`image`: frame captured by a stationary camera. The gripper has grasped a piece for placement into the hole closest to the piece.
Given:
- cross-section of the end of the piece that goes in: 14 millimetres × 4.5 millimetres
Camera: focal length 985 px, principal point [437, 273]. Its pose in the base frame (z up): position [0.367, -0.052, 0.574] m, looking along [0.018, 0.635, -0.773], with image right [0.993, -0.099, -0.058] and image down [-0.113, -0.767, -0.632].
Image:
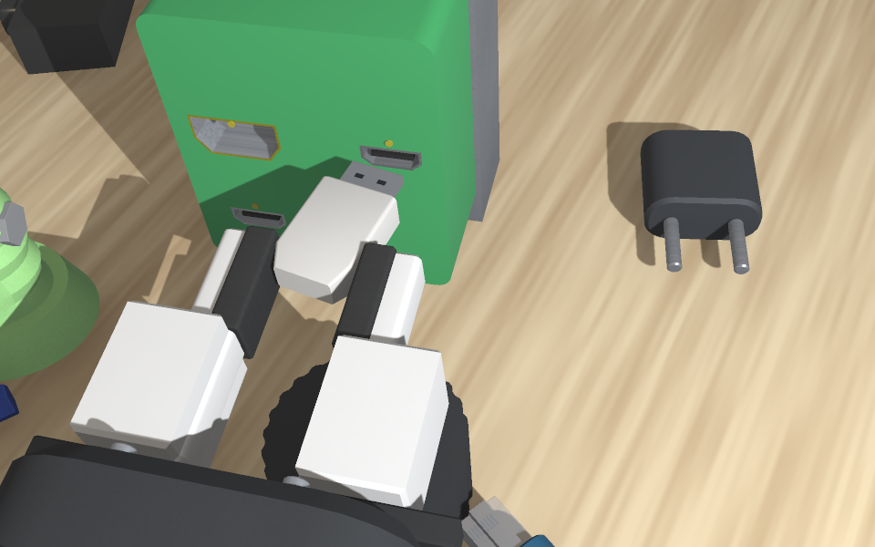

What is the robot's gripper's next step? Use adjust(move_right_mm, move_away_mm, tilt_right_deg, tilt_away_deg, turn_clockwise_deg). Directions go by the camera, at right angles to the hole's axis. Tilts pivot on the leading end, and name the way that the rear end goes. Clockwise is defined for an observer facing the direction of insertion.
adjust(1.4, 1.6, 11, -5, 0)
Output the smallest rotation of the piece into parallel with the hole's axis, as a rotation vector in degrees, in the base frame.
[-1, 0, 12]
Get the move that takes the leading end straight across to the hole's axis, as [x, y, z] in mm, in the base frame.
[0.7, -0.3, -2.0]
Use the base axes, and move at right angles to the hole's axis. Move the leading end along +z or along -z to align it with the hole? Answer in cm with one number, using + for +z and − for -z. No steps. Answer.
-0.2
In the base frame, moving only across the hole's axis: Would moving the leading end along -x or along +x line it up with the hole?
+x
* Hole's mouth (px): [391, 158]
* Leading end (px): [379, 173]
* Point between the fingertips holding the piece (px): [325, 253]
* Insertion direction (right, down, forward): [0.23, -0.76, 0.61]
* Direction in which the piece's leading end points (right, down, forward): [0.42, -0.73, 0.54]
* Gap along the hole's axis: 0.8 cm
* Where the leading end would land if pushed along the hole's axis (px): [387, 152]
